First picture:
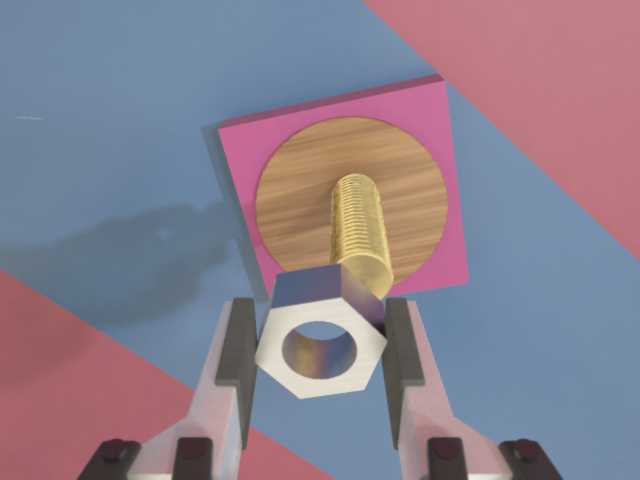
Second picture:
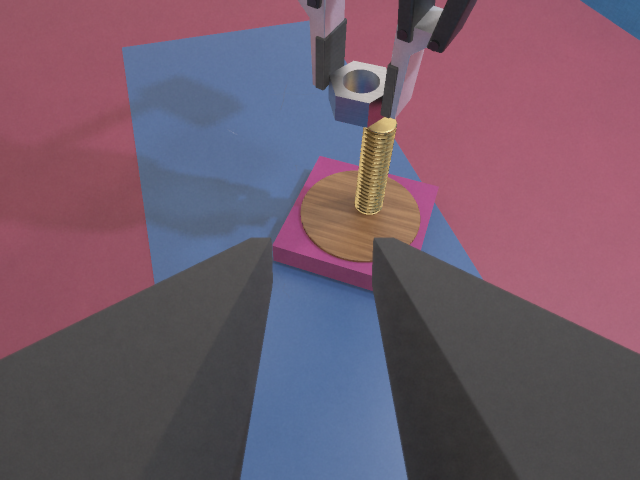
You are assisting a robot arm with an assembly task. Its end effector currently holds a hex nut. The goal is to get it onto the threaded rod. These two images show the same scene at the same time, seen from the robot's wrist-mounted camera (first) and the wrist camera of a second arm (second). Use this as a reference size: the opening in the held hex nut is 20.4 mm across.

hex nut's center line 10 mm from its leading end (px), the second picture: (360, 91)
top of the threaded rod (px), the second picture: (380, 121)
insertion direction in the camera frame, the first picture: [0.03, -0.44, 0.90]

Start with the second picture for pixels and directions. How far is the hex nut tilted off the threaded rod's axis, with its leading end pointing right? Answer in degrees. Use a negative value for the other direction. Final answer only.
1.3
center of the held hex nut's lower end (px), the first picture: (321, 312)
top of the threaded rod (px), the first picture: (361, 281)
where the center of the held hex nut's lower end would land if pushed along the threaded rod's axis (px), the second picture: (358, 119)
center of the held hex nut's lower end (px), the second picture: (359, 106)
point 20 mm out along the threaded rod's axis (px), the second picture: (385, 91)
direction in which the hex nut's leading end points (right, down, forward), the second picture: [0.01, 0.57, 0.82]
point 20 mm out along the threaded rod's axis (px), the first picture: (363, 318)

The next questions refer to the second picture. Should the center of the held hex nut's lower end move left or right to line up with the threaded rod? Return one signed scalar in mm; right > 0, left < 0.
13

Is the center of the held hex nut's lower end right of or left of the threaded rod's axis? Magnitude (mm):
13 mm left
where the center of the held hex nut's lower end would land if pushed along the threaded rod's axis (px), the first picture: (322, 296)
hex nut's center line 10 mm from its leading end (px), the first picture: (320, 334)

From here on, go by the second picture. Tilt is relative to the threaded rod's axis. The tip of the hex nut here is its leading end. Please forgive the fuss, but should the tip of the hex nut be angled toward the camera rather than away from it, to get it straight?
Yes
